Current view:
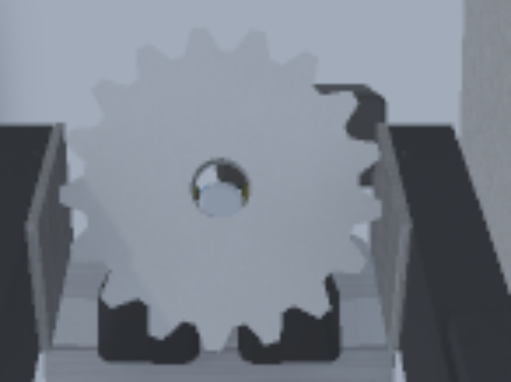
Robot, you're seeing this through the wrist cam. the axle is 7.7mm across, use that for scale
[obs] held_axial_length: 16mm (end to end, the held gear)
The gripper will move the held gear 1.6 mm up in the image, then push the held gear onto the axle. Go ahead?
No. That move goes the wrong way. Move the held gear 1.6 mm down in the image. Then guide it straight on.
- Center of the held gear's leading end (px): [221, 191]
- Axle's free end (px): [221, 204]
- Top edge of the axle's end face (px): [221, 187]
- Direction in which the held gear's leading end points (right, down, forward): [0.00, 0.09, 1.00]
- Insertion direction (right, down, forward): [-0.01, 0.09, 1.00]
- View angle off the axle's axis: 1°

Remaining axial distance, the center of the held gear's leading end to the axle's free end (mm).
Unclear when looking along the axis: about 10 to 30 mm. A side view would help.
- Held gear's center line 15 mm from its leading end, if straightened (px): [222, 188]
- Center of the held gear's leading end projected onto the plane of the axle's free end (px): [220, 194]
